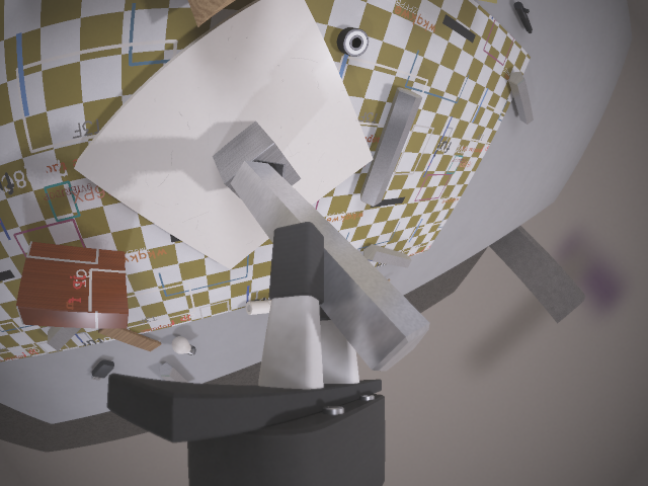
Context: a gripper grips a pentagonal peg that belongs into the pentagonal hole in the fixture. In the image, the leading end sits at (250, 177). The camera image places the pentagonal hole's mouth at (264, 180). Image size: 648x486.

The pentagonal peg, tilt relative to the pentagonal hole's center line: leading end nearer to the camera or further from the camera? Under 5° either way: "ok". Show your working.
If it were straight, the pentagonal peg would be seen about 37° from end-on
It's seen about 35° from end-on
Its rear end leans 37 - 35 = 2° nearer to the camera, so its leading end points further from the camera
Answer: ok
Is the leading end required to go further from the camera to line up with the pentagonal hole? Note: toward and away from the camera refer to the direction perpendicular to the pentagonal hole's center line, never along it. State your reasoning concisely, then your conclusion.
Leading end at (250, 177), pentagonal hole at (264, 180)
Gap along the axis ≈ 3.6 mm
Pushed straight in, it lands at (248, 173)
Its miss has a component of 14.7 px nearer to the camera
Scale that way ≈ 1.53 px/mm
Offset = 14.7 / 1.53 = 9.6 mm
Answer: Yes
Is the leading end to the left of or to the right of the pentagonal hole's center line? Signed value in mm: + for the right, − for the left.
-5.2
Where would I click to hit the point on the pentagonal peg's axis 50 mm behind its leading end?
(301, 237)
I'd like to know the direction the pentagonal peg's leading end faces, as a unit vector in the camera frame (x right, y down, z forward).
[-0.55, -0.60, 0.58]
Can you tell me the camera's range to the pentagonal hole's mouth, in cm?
14.8 cm
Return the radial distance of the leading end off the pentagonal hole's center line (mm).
11.0 mm
